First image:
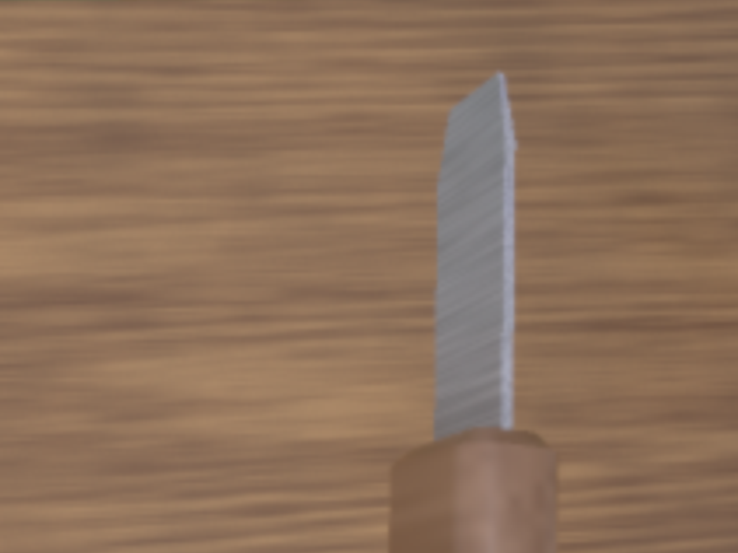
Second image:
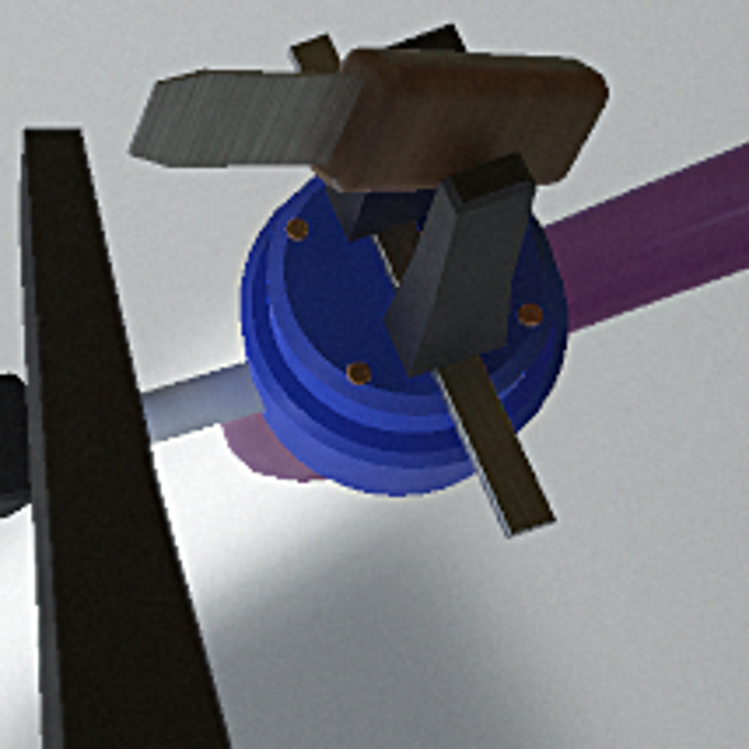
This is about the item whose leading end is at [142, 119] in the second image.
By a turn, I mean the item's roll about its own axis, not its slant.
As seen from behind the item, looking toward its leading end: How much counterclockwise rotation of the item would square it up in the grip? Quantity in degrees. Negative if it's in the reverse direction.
+30
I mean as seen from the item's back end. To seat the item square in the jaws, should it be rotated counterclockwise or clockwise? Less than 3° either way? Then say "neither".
Counterclockwise
